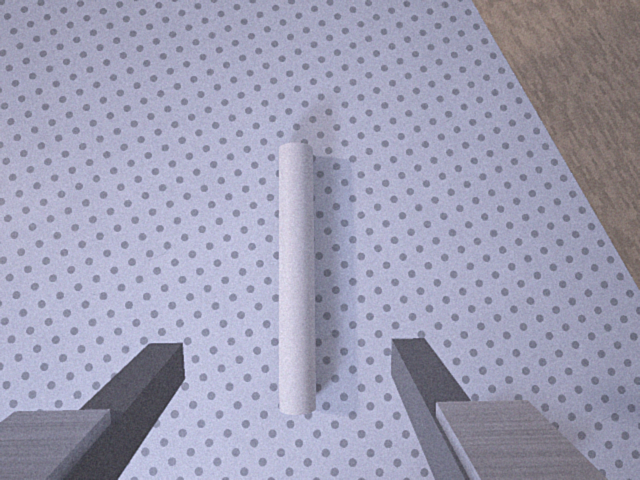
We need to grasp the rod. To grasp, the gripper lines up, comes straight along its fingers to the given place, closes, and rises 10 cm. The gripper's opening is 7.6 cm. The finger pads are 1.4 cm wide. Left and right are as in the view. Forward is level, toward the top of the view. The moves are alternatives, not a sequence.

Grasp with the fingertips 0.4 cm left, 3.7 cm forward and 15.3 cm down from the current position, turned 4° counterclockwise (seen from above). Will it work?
Yes.

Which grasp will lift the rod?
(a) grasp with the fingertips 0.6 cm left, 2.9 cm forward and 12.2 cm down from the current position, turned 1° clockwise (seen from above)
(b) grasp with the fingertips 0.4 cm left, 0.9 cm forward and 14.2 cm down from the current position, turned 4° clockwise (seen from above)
(b)

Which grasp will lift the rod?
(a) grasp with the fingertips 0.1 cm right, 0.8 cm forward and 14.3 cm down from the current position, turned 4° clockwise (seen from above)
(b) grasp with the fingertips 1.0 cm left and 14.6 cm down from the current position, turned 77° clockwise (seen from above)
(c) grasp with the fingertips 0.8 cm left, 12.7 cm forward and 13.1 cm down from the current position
(a)
